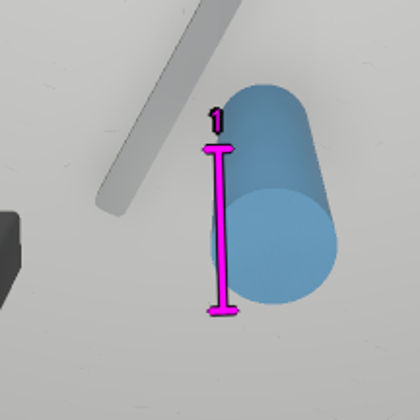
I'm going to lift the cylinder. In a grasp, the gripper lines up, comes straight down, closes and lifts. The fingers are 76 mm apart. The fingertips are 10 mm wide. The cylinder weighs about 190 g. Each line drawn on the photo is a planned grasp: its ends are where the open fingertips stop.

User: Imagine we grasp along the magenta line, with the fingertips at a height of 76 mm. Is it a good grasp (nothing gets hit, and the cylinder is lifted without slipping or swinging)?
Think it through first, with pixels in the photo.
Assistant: Open fingertips: (218, 149) and (223, 310)
Way in: clear.
The fingers overlap it by 39 mm from their tips.
They only catch its edge, so the first finger pushes it aside.
Answer: No
